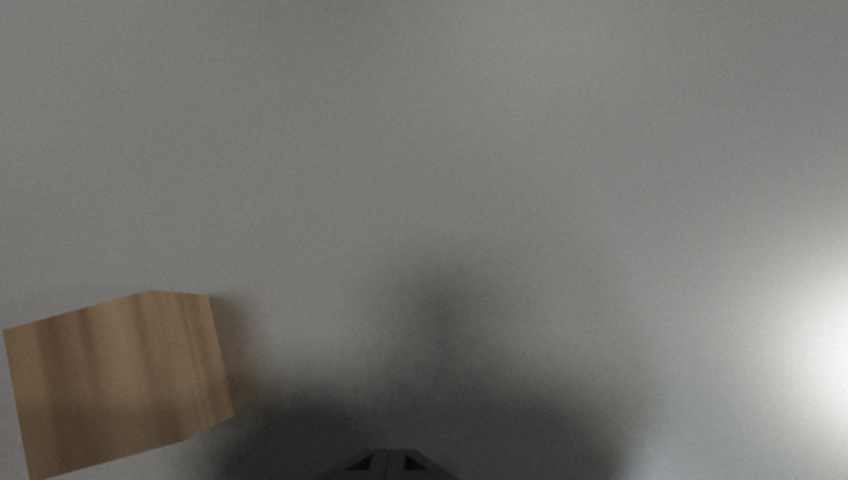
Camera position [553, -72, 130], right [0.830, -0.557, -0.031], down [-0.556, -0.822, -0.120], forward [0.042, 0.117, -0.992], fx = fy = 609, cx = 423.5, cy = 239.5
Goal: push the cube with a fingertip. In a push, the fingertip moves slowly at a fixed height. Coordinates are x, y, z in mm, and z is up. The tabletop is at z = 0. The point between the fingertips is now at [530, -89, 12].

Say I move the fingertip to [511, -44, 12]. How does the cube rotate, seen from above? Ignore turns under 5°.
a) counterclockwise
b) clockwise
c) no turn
a

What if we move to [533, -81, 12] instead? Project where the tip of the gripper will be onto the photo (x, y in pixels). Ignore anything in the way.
[381, 412]

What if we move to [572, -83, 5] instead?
[550, 305]
